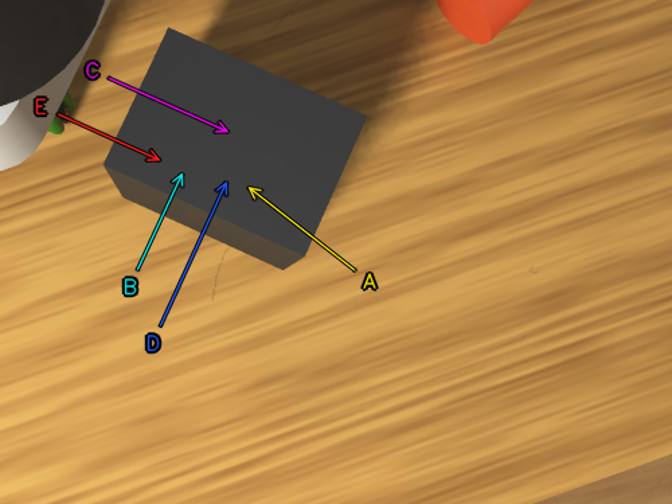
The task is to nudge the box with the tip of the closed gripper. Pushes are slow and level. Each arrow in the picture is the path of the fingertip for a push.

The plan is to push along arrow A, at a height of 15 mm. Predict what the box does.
It slides along with almost no turn.
